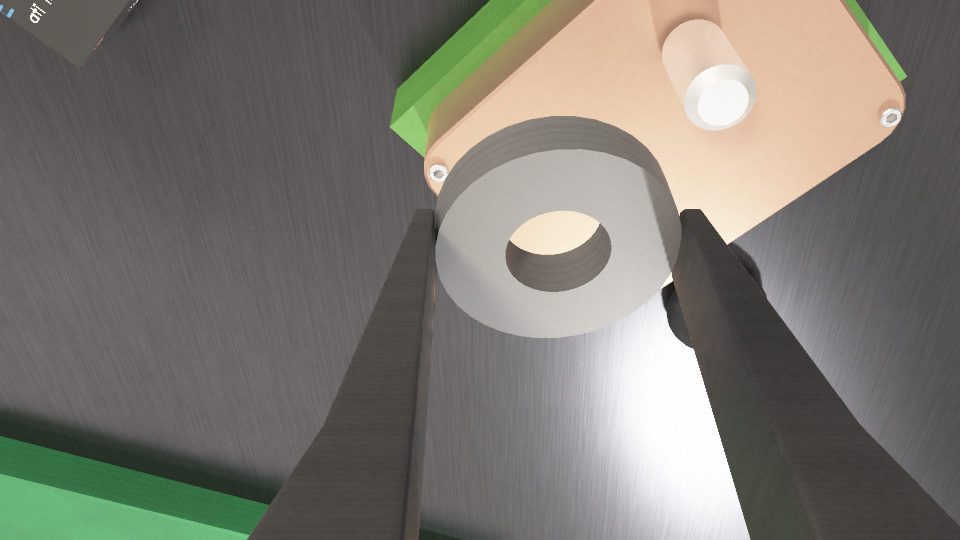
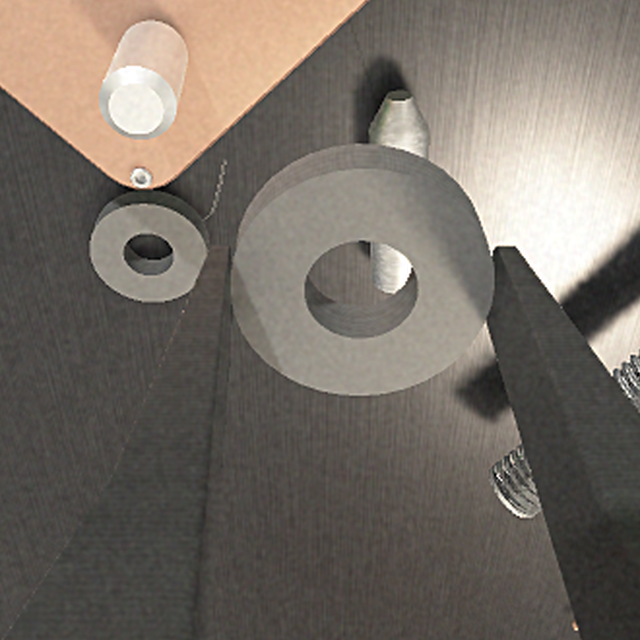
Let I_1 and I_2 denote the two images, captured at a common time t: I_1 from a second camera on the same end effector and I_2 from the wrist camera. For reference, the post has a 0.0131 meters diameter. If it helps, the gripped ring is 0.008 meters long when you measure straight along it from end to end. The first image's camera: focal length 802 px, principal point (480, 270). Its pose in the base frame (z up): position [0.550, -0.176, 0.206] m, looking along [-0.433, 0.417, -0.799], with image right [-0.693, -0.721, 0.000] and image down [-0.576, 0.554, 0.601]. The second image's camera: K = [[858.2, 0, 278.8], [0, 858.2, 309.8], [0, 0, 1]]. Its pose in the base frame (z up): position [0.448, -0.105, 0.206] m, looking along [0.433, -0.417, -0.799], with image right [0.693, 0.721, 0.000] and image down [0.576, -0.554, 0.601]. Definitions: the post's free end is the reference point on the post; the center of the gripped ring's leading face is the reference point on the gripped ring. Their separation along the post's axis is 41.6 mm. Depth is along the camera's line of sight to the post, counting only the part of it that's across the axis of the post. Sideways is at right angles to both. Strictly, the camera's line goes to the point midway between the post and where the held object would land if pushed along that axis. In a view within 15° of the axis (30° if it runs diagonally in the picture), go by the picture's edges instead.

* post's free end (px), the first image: (723, 102)

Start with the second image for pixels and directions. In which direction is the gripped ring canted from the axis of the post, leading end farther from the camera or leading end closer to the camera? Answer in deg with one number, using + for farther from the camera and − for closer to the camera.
4

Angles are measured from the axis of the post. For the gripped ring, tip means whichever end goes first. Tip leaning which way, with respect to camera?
Away from the camera.
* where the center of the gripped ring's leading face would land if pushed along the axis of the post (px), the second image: (340, 123)
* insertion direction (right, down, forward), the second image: [0.00, -0.60, 0.80]
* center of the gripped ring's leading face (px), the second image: (358, 260)
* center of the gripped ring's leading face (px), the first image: (551, 216)
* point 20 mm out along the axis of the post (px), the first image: (752, 156)
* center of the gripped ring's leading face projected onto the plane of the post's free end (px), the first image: (535, 89)

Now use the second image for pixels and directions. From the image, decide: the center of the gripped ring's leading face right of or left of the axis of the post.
right

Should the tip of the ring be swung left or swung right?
It should be swung left.
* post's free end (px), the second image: (136, 109)
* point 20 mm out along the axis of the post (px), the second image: (118, 164)
